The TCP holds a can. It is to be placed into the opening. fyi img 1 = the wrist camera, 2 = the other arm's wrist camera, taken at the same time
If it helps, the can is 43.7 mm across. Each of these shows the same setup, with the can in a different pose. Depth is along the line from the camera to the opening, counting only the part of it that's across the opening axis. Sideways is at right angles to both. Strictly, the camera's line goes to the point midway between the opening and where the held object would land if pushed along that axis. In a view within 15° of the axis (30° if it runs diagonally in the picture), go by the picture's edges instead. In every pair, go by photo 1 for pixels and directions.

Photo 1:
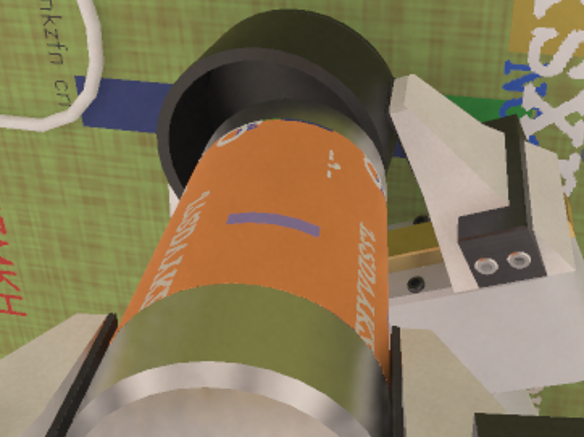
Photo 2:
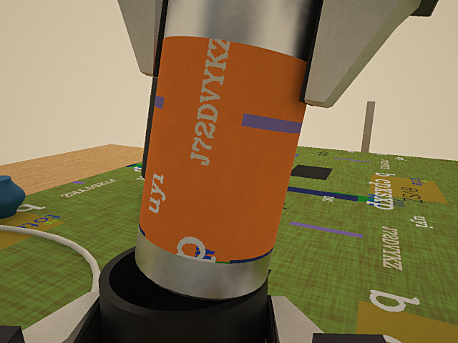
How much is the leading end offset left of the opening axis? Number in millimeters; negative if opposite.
-8
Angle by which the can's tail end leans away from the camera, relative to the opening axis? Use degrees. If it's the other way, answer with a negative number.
-7
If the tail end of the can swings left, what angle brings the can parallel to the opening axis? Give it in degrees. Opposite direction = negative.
8
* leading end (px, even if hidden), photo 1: (293, 180)
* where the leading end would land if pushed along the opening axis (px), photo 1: (298, 171)
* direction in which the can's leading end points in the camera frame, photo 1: [0.04, -0.33, 0.94]
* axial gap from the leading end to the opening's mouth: 4 mm

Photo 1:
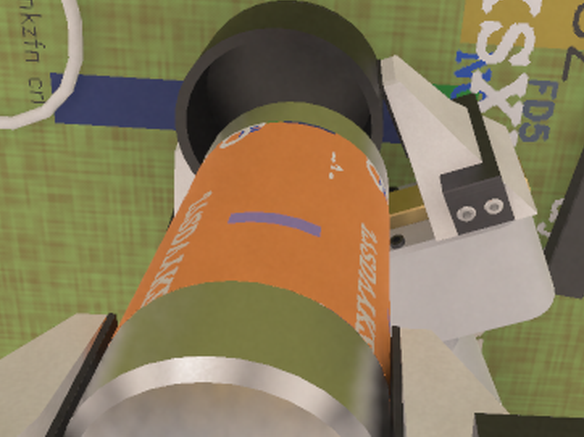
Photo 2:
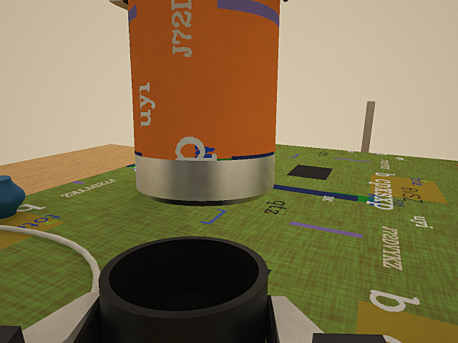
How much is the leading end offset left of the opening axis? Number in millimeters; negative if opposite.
-8
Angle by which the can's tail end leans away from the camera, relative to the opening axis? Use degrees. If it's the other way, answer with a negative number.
0
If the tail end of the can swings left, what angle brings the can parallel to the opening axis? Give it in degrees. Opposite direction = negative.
0
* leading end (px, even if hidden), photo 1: (296, 183)
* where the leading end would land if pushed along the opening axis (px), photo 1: (307, 130)
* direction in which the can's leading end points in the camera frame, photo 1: [0.05, -0.32, 0.95]
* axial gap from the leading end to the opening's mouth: 29 mm

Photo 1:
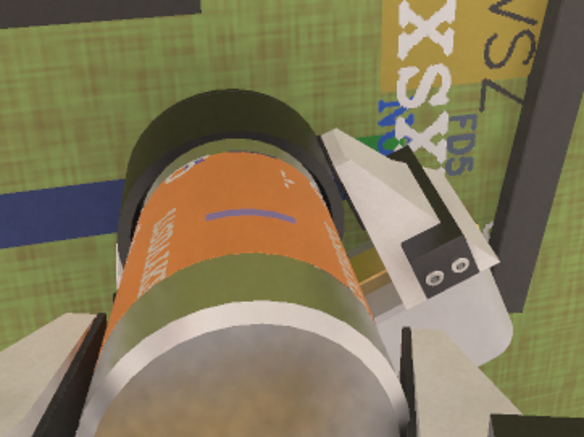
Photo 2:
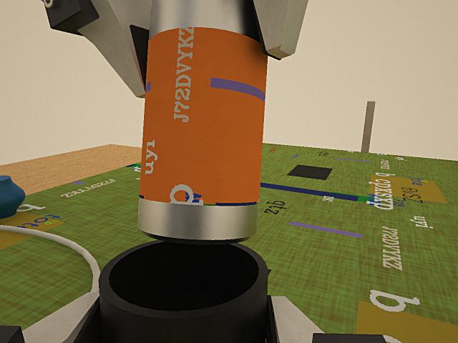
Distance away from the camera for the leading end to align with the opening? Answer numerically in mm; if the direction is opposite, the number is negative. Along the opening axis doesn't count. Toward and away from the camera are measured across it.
9
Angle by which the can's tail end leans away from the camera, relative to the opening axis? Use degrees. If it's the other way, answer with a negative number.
-11
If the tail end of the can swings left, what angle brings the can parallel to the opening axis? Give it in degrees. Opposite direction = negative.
-1
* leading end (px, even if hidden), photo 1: (234, 225)
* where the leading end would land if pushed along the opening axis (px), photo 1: (231, 204)
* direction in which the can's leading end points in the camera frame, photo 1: [-0.17, -0.14, 0.98]
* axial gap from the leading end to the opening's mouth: 10 mm

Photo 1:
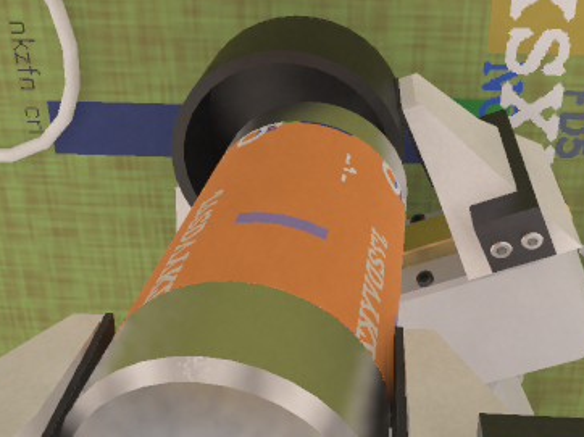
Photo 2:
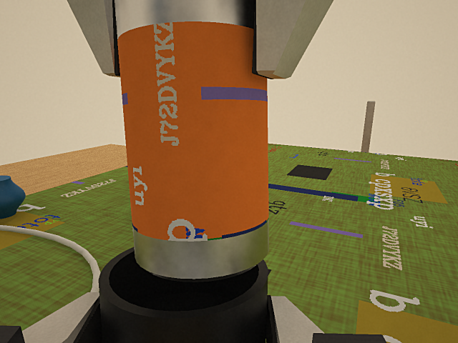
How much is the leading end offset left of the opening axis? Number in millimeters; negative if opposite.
-8
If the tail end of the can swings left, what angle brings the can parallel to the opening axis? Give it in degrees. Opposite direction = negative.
-3
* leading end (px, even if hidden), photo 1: (314, 183)
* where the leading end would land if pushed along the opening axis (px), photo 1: (318, 168)
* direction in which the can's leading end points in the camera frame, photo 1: [0.12, -0.32, 0.94]
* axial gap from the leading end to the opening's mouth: 8 mm

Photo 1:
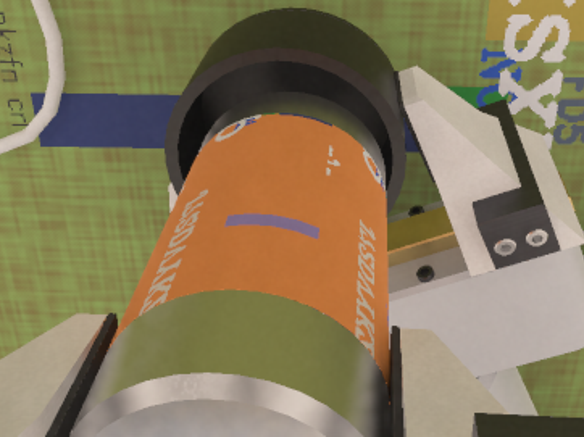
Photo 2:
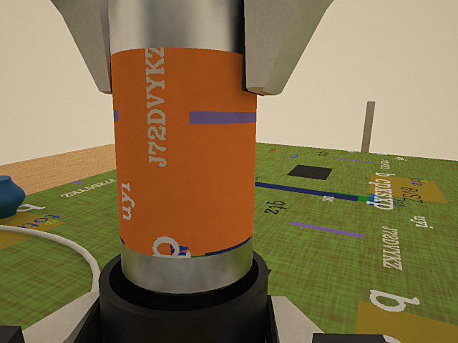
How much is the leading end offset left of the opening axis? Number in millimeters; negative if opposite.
-2
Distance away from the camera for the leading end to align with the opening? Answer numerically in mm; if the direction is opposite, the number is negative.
-1
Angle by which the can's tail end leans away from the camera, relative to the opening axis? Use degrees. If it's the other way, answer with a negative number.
0
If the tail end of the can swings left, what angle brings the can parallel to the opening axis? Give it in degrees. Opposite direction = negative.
0
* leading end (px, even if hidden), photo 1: (292, 172)
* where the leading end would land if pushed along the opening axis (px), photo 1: (293, 166)
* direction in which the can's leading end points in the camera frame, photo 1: [0.04, -0.37, 0.93]
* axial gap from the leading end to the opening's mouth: 2 mm

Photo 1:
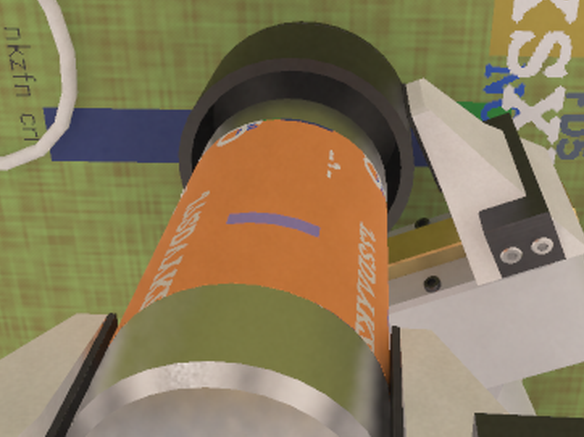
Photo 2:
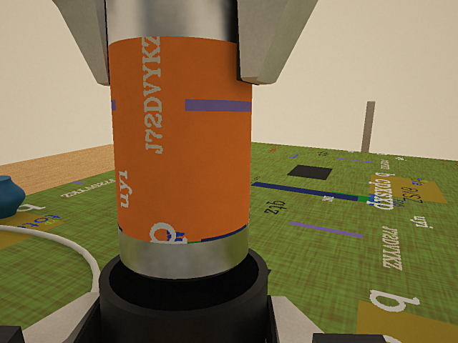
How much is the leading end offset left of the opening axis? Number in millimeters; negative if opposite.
0
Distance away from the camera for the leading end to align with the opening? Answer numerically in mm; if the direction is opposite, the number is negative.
0
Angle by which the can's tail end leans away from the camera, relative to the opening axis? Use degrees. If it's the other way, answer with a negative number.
0
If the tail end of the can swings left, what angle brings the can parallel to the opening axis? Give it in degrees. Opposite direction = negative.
0
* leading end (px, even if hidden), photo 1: (293, 180)
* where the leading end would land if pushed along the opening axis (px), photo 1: (295, 168)
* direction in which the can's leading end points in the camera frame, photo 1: [0.04, -0.33, 0.94]
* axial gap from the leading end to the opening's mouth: 6 mm
